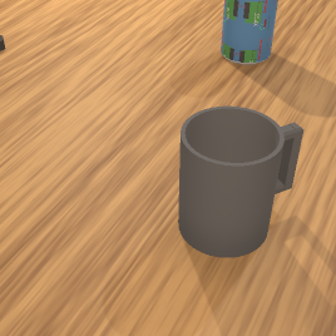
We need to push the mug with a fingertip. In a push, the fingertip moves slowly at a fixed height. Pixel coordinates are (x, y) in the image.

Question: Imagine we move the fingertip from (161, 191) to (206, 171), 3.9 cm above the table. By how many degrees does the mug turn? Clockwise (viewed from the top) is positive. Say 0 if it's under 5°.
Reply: 23
